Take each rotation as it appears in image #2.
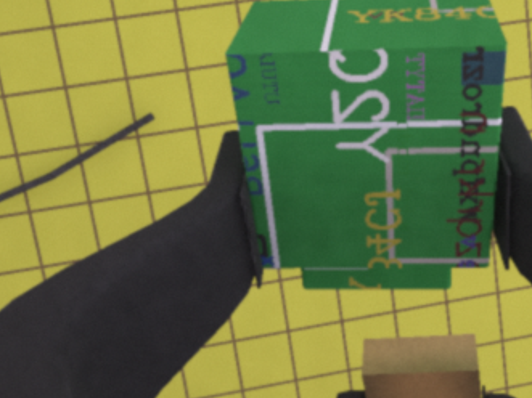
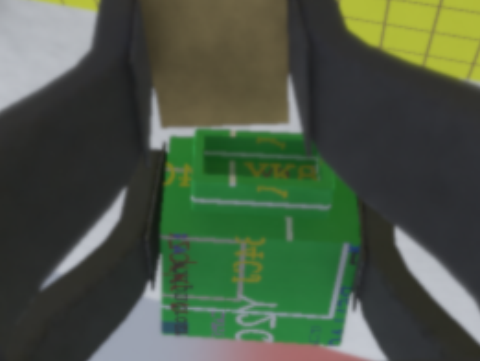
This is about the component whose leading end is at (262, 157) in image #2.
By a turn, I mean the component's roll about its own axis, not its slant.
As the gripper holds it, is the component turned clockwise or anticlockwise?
anticlockwise
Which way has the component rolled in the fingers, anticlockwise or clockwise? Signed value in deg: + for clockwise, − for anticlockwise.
-4
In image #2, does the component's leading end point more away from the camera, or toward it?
toward
